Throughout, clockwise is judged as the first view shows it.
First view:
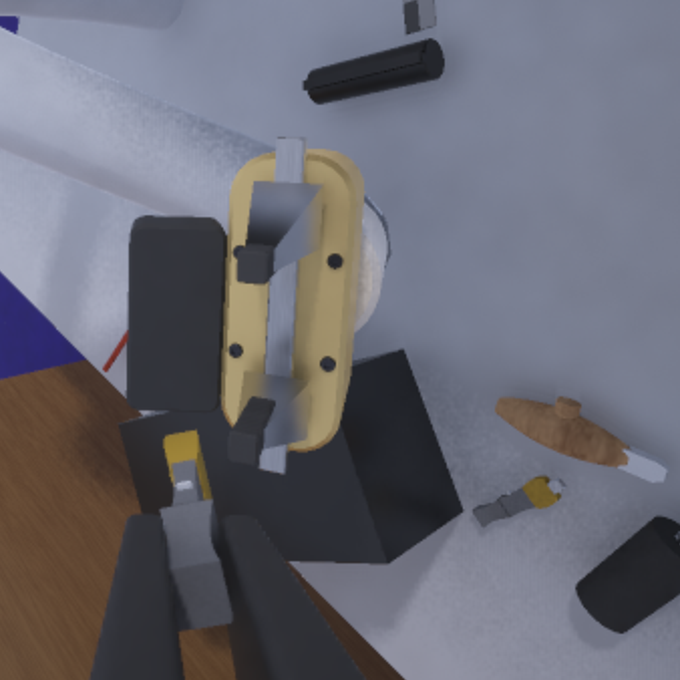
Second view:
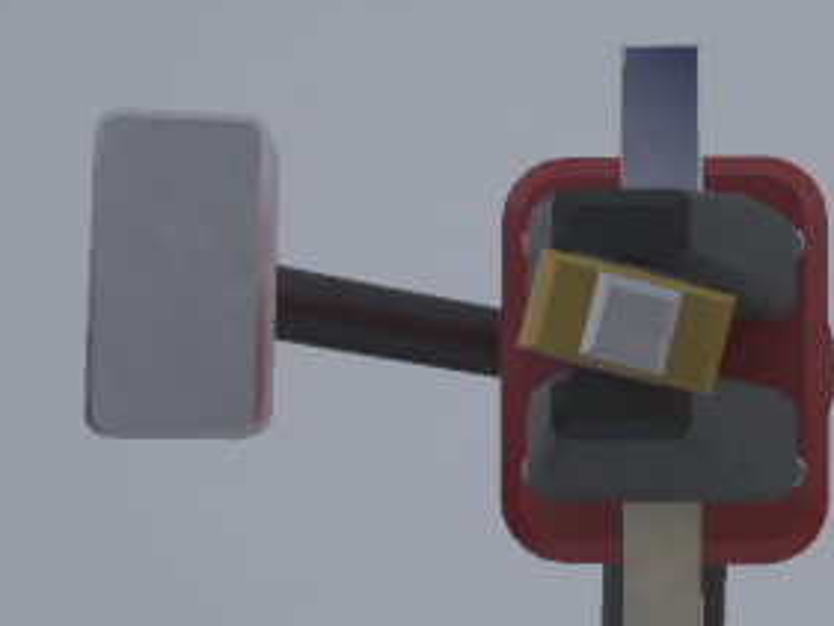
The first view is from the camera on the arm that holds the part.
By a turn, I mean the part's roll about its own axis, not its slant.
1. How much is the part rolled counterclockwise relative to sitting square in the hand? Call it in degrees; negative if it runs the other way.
+14
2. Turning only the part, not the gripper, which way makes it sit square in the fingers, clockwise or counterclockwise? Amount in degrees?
14 degrees clockwise
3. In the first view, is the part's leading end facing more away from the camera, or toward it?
Away
